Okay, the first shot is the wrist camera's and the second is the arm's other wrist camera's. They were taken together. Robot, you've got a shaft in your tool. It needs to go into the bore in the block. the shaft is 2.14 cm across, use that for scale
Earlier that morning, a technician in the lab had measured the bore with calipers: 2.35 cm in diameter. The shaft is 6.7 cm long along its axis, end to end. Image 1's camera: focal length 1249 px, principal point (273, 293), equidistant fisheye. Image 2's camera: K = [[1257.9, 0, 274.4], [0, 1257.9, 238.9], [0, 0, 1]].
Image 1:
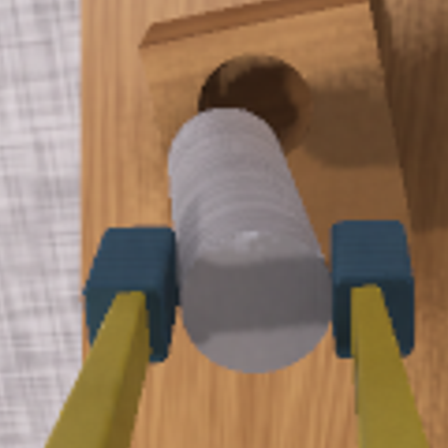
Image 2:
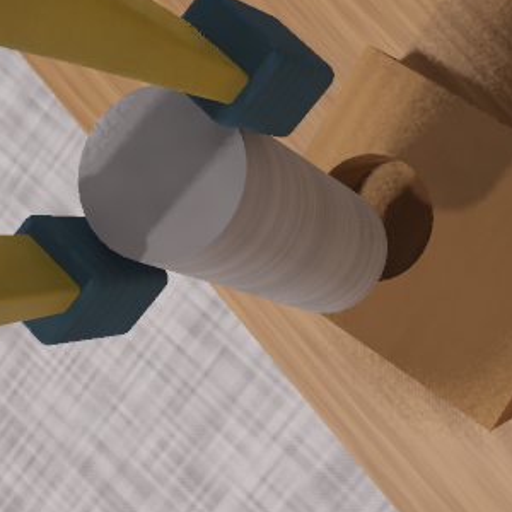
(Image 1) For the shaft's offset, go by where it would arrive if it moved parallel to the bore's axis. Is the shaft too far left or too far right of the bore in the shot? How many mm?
Left, 4.2 mm
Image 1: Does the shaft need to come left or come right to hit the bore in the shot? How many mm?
Right, 4.2 mm
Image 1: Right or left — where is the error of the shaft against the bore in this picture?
Left
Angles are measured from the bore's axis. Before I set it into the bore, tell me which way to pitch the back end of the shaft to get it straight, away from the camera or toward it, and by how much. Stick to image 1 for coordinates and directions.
Away from the camera by 4.2°
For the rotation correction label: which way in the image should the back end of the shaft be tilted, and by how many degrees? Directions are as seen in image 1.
Left, 6.8°
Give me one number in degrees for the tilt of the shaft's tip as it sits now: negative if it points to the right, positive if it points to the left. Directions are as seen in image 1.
+6.8°
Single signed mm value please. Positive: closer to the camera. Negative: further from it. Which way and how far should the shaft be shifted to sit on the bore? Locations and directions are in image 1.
4.1
